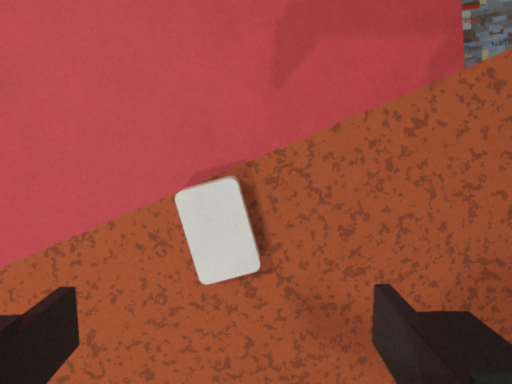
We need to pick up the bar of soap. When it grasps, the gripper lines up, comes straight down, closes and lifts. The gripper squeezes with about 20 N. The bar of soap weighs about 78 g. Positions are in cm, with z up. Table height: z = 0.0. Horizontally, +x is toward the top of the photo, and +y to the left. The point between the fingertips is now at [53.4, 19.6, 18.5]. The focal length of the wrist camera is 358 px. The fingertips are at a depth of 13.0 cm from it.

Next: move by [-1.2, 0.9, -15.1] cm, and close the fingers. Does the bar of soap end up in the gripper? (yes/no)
no
